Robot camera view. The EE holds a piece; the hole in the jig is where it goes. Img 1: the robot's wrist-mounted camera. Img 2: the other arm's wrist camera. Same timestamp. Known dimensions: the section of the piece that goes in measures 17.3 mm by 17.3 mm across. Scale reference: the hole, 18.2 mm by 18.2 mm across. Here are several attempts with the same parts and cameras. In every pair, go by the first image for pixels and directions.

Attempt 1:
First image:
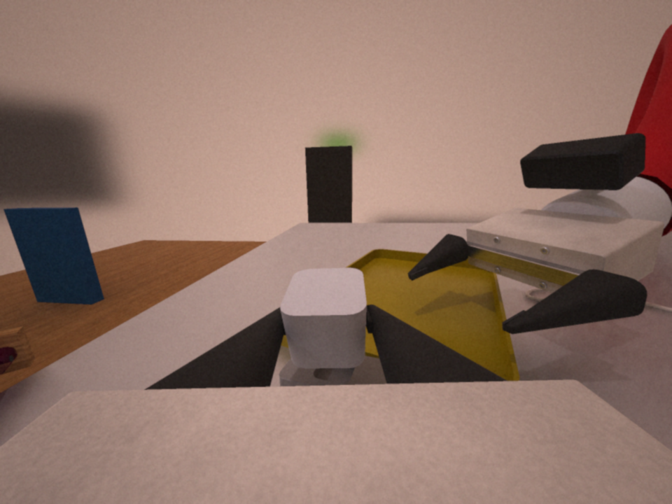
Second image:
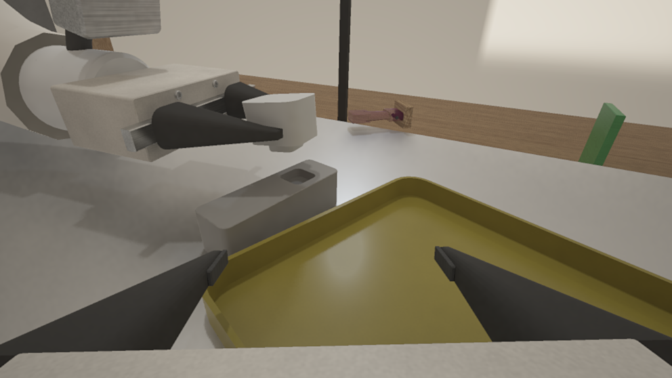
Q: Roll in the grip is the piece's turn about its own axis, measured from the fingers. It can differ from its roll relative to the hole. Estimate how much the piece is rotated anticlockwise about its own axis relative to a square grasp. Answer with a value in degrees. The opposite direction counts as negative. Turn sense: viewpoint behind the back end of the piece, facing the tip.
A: -5
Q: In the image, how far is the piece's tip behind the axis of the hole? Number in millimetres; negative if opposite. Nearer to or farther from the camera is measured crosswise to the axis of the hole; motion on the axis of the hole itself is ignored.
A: -8
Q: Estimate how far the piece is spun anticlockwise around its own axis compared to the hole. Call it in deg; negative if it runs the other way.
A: +16
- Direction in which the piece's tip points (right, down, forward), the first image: [0.06, 0.92, 0.39]

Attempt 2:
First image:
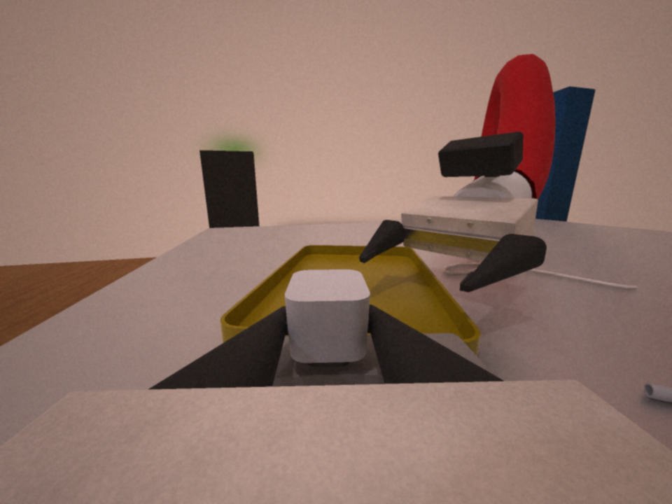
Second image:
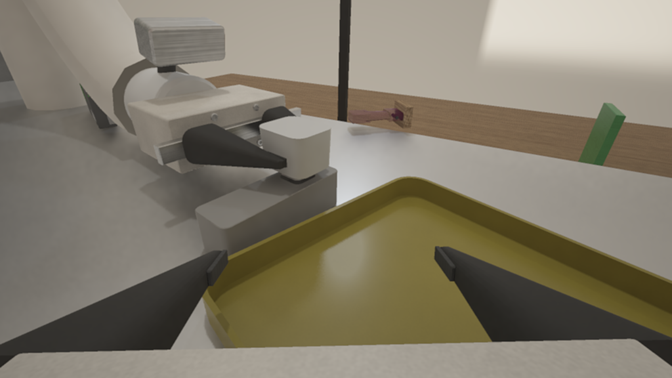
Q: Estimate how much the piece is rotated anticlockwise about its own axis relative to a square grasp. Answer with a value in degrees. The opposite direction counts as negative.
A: 0
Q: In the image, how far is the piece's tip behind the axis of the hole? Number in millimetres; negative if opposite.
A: 0
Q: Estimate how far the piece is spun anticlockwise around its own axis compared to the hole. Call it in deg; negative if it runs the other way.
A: 0
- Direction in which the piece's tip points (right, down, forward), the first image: [0.01, 0.97, 0.25]

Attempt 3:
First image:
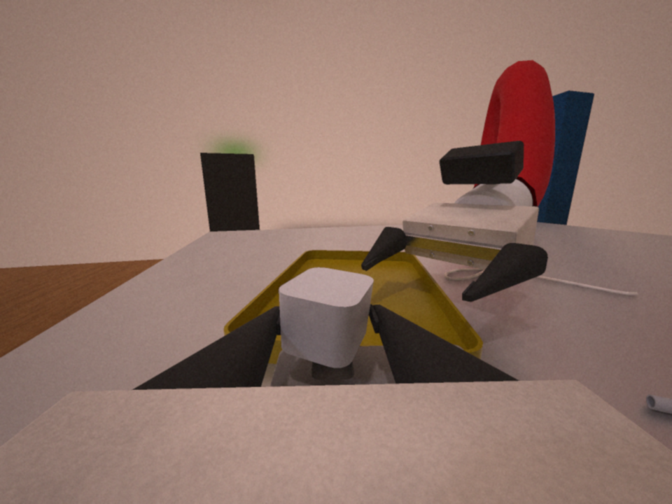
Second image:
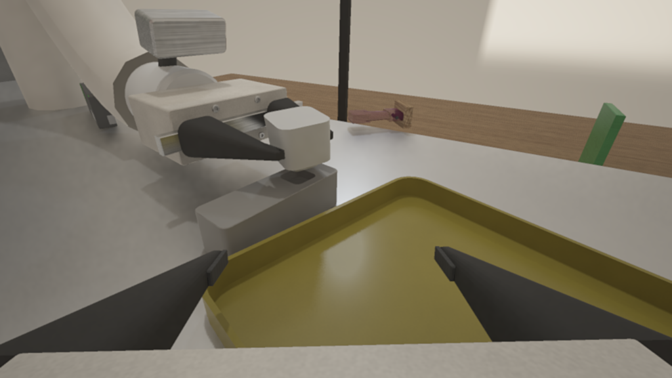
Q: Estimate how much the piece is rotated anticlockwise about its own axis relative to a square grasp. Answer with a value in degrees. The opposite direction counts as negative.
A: -22
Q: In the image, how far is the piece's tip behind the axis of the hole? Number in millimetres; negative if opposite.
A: +1
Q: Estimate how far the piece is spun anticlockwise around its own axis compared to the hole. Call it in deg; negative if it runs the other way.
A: -22
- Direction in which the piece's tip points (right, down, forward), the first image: [-0.06, 0.96, 0.27]

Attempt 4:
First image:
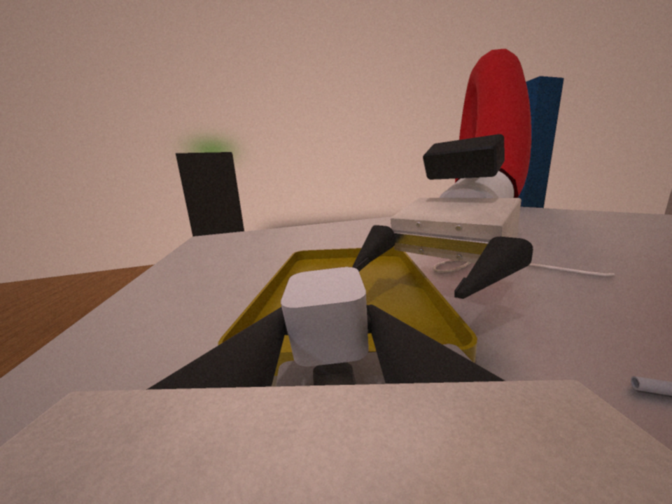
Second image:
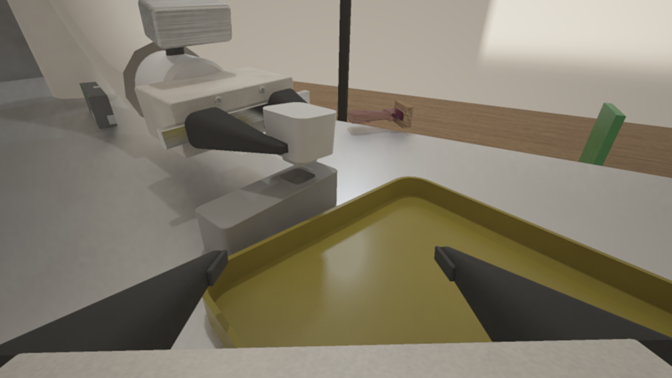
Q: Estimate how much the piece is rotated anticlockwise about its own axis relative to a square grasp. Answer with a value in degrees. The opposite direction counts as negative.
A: 0
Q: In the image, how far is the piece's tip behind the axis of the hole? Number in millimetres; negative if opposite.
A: +3
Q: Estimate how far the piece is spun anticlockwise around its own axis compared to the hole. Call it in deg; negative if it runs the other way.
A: -4
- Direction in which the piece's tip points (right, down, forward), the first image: [0.12, 0.95, 0.28]
